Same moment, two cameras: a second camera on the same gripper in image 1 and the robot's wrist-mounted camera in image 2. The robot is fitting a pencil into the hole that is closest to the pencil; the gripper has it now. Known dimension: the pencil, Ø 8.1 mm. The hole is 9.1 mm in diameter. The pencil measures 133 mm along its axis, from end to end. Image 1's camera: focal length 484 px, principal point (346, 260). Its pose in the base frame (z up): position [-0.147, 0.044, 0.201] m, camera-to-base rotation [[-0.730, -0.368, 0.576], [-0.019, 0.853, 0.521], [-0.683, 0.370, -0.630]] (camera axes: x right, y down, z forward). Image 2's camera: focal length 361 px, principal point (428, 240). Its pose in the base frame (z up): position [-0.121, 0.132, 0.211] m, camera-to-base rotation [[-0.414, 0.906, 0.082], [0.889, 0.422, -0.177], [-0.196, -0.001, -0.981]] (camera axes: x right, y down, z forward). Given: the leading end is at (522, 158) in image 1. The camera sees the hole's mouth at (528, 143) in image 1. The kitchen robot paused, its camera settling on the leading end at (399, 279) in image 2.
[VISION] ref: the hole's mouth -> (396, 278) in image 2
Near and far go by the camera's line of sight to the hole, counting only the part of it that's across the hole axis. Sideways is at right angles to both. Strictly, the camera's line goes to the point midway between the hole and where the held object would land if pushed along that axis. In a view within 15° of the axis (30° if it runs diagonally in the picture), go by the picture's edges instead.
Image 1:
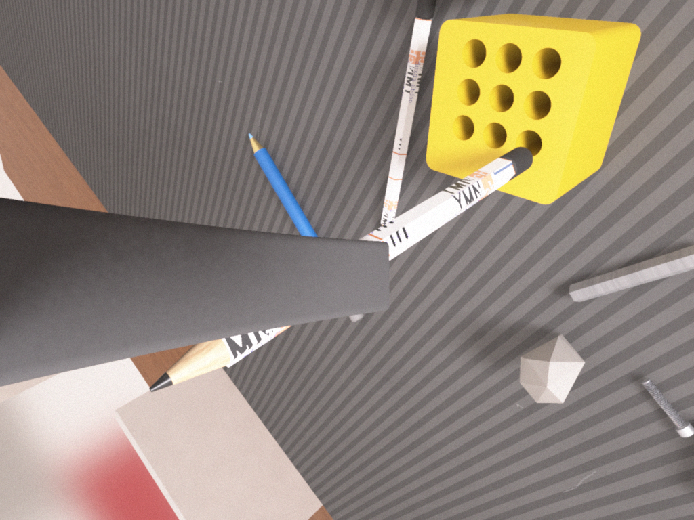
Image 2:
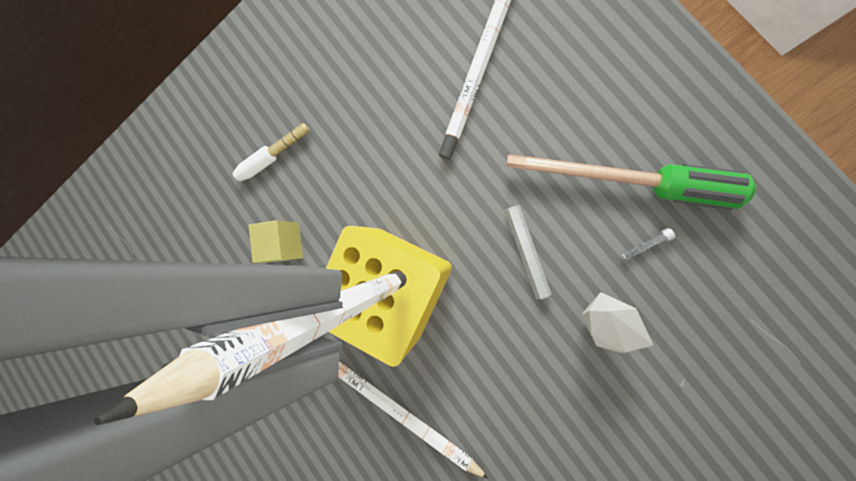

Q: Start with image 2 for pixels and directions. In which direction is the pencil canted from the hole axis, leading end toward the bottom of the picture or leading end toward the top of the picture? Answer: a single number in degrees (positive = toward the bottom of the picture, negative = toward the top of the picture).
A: -1

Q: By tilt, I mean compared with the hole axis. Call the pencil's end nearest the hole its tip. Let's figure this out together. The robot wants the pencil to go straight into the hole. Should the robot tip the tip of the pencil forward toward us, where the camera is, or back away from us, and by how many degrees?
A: Forward toward us, 2 degrees.

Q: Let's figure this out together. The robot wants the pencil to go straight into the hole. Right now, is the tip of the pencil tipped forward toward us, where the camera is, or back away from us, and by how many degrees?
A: Back away from us, 2 degrees.

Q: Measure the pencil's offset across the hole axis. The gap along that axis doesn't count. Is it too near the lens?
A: Yes

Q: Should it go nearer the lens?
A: No
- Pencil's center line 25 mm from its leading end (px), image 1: (484, 181)
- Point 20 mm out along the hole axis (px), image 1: (499, 157)
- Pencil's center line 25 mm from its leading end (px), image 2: (384, 286)
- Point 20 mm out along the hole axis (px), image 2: (382, 282)
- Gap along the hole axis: 6 mm
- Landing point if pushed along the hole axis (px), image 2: (402, 278)
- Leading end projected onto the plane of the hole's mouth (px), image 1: (531, 153)
